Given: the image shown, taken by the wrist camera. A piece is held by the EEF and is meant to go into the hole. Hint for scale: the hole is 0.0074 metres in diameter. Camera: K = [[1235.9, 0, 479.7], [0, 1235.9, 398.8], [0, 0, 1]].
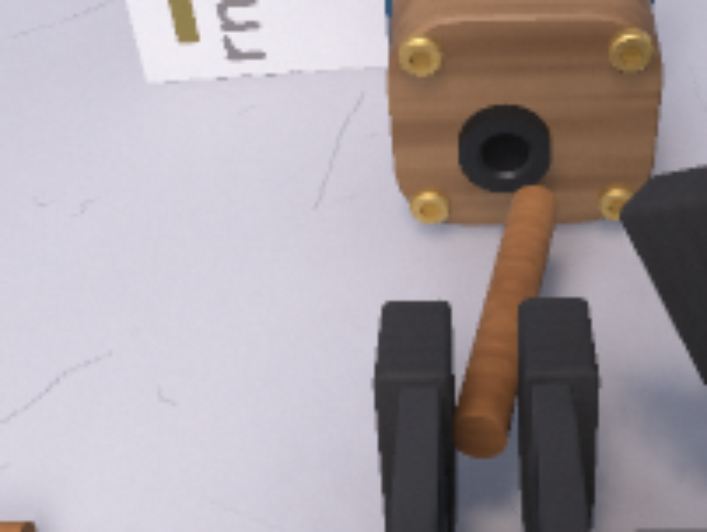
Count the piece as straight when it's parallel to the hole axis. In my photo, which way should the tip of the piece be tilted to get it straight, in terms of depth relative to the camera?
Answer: Toward the camera
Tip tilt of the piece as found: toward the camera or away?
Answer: As found, the tip is tilted 7° away from the camera.
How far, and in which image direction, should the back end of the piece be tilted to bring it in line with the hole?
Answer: 10° to the right
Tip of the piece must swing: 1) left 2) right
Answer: 1
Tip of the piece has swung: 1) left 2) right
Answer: 2
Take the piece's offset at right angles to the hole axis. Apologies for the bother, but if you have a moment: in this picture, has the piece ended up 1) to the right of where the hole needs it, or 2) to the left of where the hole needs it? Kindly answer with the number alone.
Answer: 1
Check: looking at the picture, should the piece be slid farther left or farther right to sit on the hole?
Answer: Farther left
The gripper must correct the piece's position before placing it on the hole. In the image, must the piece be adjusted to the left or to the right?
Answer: To the left
